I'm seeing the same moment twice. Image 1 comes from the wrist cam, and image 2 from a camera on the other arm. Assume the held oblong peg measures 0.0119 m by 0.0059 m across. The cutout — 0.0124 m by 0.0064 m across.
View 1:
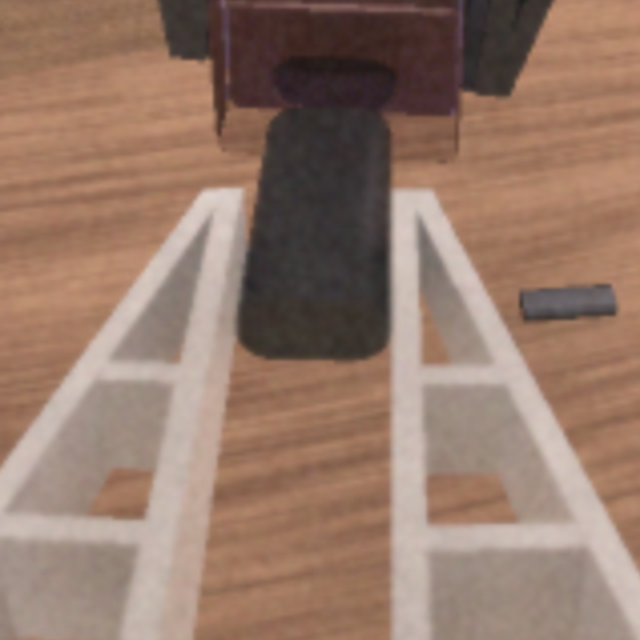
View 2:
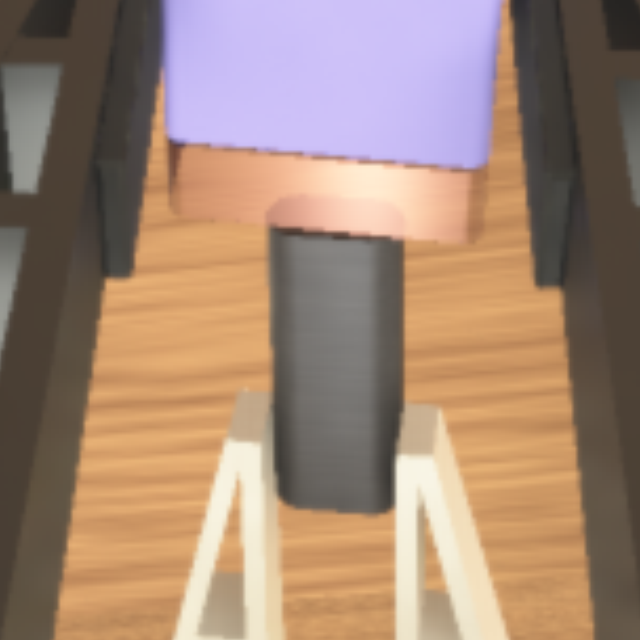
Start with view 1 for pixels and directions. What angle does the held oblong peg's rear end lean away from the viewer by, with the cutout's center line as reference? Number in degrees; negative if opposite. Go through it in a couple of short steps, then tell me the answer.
If it were straight, the held oblong peg would be seen about 38° from end-on
It's seen about 29° from end-on
Its rear end leans 38 - 29 = 9° toward the viewer, so its tip points away from the viewer
Answer: -9

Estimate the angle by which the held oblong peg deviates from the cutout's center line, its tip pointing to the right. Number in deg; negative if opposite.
-2

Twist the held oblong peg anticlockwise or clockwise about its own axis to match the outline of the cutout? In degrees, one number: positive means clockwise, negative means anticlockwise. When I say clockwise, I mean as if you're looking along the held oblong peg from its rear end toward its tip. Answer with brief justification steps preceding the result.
Across its tip, its midline runs from (267, 134) to (390, 135)
Matched to the cutout, that would run from (267, 134) to (390, 136)
So it's rolled about 1° anticlockwise
Answer: 1

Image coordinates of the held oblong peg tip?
(328, 135)

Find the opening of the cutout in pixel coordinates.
(335, 87)

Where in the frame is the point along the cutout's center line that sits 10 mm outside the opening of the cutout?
(327, 148)

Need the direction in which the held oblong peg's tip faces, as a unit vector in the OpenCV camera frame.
[0.00, -0.43, 0.90]

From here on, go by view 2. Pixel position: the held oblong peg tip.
(335, 217)

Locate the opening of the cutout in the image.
(336, 150)

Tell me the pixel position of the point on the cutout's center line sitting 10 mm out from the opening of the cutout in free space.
(335, 235)

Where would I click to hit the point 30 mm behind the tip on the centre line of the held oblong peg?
(339, 484)

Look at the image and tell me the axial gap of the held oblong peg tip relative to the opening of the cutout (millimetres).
7.8 mm

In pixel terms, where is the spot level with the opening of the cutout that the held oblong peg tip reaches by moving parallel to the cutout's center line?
(337, 149)

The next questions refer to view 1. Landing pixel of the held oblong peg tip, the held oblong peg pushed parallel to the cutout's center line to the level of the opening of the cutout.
(335, 87)
